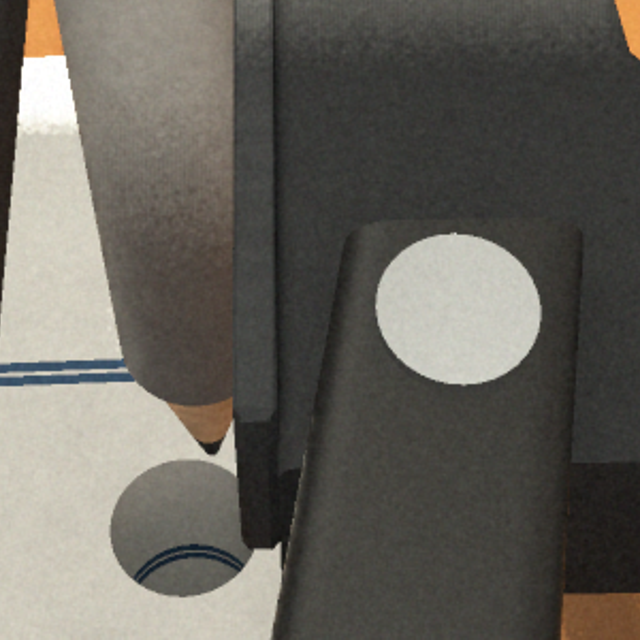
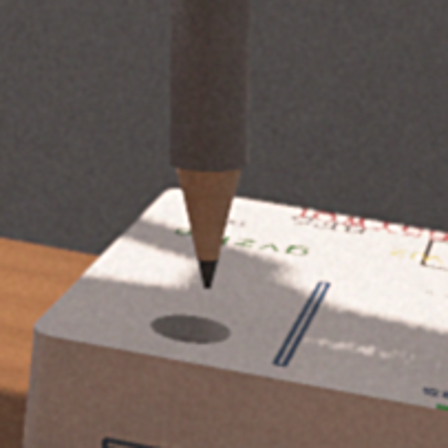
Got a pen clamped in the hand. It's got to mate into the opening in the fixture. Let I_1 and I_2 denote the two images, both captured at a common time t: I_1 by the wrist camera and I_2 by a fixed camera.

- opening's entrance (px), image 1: (184, 526)
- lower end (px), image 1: (212, 448)
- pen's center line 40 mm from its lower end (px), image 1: (162, 61)
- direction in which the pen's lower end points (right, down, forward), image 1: [0.03, 0.67, 0.74]
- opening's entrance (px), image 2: (190, 329)
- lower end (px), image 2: (207, 288)
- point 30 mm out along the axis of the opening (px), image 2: (220, 75)
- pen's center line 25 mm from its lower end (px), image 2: (209, 69)
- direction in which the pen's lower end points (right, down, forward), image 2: [-0.01, 0.96, 0.27]
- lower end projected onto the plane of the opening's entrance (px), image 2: (201, 337)
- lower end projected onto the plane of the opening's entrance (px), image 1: (215, 499)

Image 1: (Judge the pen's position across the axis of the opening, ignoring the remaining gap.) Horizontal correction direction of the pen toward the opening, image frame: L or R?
L

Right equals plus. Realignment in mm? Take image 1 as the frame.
-2 mm

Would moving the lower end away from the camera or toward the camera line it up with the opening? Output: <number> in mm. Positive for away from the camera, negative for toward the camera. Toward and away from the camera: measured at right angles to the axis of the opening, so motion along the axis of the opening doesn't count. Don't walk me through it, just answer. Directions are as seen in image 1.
-2

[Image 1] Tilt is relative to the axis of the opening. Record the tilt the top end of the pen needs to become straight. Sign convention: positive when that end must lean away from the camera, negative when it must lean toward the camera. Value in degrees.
6°

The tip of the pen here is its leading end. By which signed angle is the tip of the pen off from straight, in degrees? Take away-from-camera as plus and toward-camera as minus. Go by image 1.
+6°

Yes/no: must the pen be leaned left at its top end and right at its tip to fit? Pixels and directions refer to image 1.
no

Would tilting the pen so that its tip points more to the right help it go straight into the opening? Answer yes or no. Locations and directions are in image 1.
no

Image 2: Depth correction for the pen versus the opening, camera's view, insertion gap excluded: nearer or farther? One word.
farther

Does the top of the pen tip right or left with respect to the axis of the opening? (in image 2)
left
